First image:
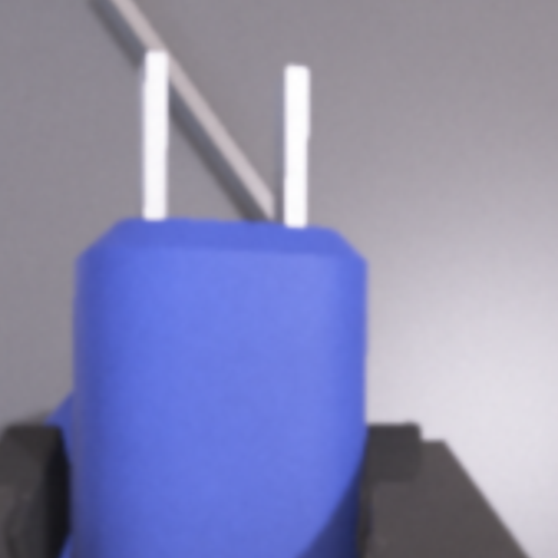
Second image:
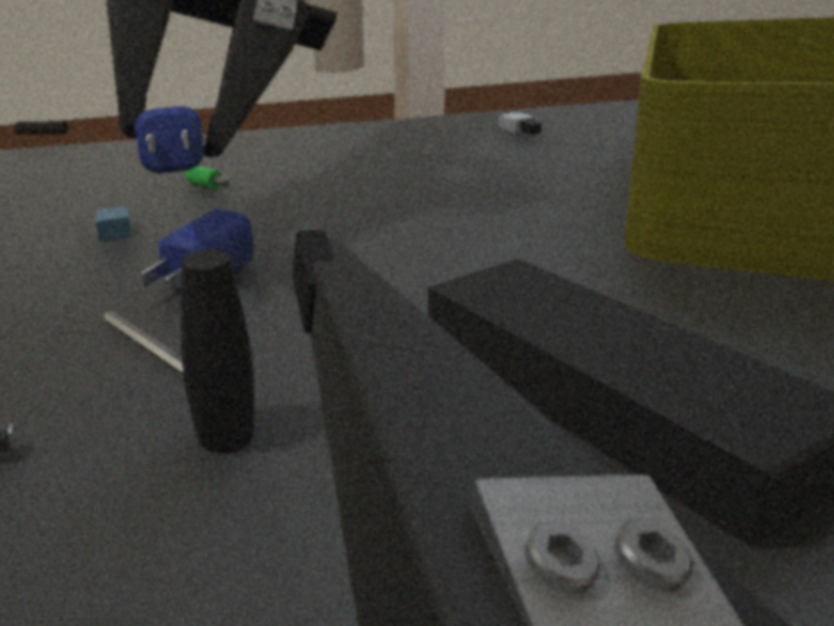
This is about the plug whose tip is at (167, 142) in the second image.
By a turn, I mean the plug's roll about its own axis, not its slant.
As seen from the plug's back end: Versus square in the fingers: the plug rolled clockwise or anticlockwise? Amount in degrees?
20.0° clockwise
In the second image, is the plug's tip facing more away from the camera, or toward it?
Toward
